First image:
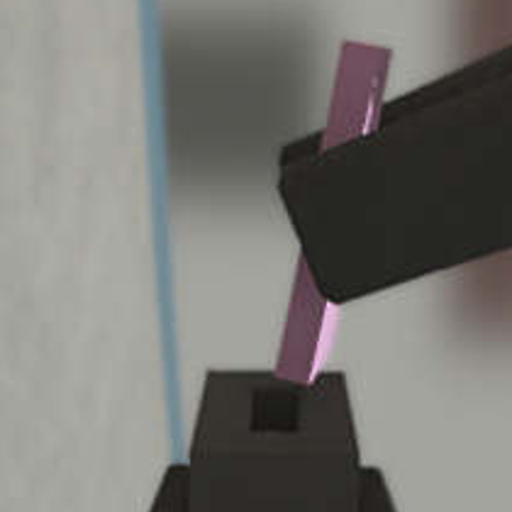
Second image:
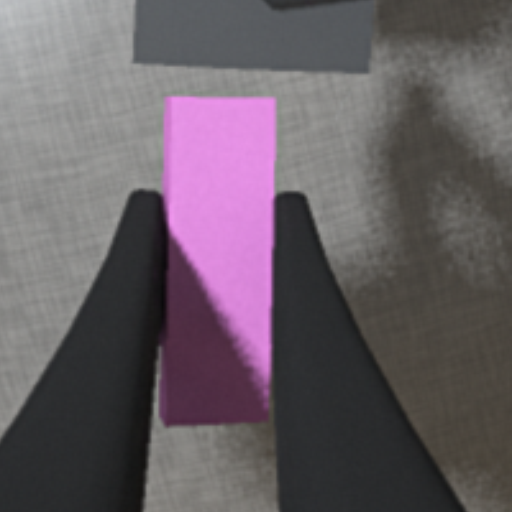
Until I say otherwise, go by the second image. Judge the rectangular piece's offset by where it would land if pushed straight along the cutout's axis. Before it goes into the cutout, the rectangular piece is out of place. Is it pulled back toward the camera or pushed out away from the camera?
Pulled back
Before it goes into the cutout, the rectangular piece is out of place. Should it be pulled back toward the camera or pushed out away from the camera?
Pushed out
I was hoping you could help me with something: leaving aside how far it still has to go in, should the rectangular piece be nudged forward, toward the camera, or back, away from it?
back
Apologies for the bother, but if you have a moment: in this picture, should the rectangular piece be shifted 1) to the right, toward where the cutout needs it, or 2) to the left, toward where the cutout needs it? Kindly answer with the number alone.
1
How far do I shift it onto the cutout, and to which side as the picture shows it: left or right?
3 mm to the right
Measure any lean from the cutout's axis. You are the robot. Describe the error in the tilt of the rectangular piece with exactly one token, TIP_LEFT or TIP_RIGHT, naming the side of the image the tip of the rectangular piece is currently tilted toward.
TIP_LEFT
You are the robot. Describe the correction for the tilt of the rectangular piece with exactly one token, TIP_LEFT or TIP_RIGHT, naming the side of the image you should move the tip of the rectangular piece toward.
TIP_RIGHT
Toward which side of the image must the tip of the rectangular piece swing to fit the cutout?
Right
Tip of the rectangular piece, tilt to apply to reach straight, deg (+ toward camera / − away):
10°
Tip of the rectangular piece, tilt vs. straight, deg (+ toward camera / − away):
-10°
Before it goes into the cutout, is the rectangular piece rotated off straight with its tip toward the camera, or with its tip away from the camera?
It's rotated with its tip away from the camera.
